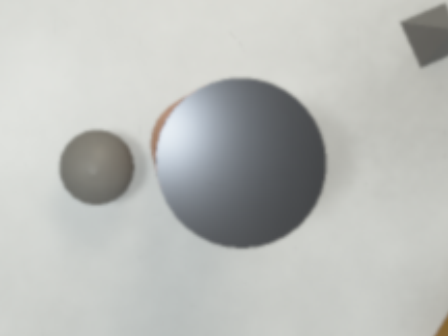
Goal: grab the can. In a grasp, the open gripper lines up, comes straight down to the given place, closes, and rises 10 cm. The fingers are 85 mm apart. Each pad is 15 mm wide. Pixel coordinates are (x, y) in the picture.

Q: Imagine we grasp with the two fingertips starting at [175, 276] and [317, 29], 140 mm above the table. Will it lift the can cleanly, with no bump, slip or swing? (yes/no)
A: no
